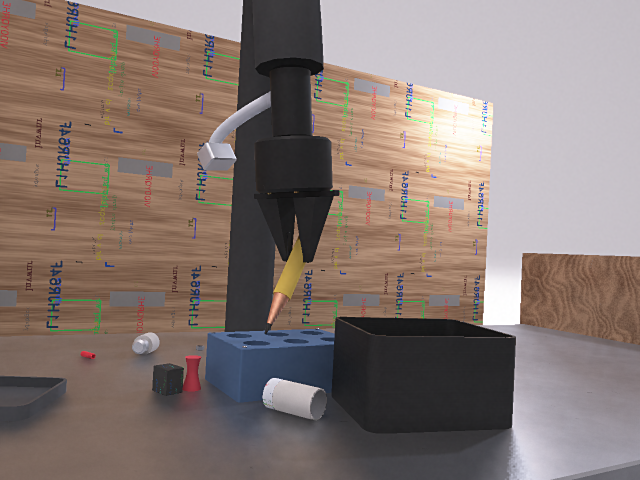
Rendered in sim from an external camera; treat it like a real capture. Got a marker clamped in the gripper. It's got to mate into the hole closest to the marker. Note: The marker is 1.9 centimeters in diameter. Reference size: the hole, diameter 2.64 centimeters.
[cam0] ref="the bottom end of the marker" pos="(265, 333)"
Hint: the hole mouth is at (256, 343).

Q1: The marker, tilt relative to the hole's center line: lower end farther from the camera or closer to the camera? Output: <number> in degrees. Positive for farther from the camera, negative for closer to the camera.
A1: -28

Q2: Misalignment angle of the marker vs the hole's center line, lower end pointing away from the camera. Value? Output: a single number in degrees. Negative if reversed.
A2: -28

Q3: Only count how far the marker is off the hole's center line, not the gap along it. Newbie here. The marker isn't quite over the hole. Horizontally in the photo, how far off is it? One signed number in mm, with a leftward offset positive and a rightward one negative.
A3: -8 mm

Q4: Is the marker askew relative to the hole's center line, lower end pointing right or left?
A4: left

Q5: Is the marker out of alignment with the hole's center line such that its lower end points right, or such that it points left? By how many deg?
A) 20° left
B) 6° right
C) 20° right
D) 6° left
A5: A

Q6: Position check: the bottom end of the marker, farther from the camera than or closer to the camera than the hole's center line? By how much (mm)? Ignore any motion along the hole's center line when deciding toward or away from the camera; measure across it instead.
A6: Unclear from this view: somewhere between 2 mm farther and 25 mm farther. I'd look again from closer, or from another side.
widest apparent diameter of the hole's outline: 27 px
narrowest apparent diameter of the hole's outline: 5 px
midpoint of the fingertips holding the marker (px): (297, 261)
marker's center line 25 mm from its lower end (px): (274, 311)
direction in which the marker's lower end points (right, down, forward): [-0.34, 0.81, -0.49]
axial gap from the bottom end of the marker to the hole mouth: 8 mm
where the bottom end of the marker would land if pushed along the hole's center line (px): (264, 341)
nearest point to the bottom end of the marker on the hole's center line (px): (257, 335)
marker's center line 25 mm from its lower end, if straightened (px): (266, 308)
